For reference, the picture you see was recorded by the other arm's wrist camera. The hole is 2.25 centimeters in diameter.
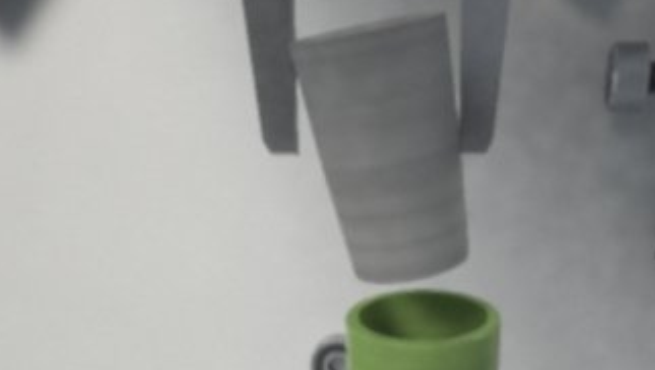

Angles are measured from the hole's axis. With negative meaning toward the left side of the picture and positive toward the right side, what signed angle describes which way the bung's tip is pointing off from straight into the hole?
+10°

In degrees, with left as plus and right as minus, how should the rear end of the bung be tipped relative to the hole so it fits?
-10°

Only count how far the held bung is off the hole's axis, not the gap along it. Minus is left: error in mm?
-1.8 mm

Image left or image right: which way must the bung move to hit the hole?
Image right
